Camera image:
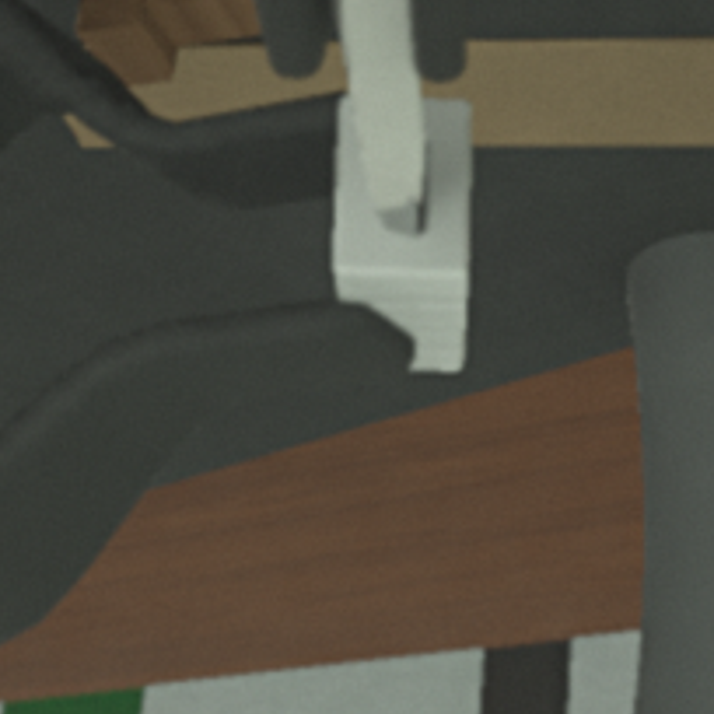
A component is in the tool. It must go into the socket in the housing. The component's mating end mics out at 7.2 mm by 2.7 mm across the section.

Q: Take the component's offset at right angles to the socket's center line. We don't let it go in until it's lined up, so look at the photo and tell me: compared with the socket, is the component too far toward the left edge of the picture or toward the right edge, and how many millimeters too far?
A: Toward the left edge, 1 mm

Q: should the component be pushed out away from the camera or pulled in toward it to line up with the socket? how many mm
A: pushed out away from the camera, 1 mm

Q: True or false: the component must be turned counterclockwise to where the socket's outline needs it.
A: False

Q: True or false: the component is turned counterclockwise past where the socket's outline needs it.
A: True
